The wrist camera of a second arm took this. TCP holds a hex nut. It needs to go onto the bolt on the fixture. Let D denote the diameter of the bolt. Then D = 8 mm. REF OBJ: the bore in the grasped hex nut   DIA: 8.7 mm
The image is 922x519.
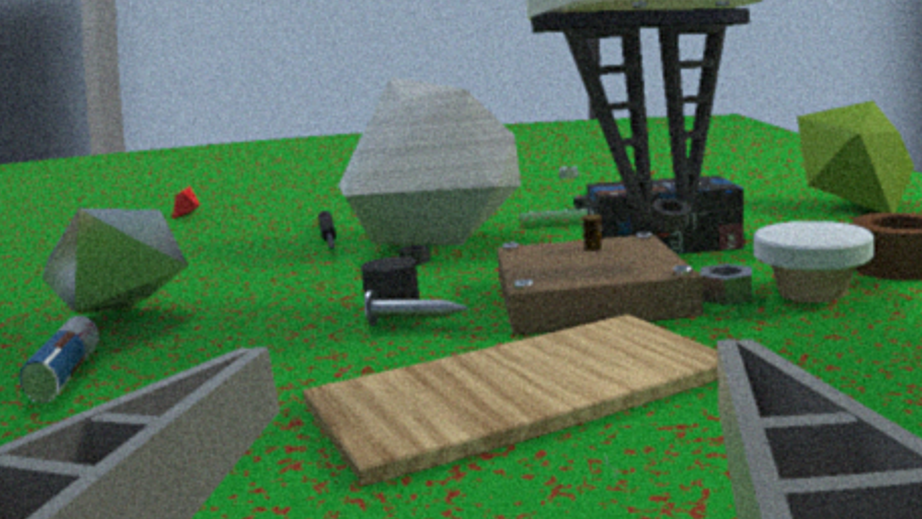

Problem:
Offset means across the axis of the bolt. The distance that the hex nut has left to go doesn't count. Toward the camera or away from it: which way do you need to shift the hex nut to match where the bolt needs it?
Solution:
Away

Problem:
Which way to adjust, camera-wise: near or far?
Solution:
Far.

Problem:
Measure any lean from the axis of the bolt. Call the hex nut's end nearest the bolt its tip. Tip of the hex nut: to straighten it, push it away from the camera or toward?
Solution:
Toward

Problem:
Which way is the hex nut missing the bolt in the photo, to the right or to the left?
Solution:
It's missing it to the right.

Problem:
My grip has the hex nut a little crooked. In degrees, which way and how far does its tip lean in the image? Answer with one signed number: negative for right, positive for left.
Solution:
7.8°

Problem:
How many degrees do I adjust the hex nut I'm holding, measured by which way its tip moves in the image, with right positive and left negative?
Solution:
7.8°

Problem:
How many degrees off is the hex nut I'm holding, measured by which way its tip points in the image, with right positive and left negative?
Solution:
-7.8°
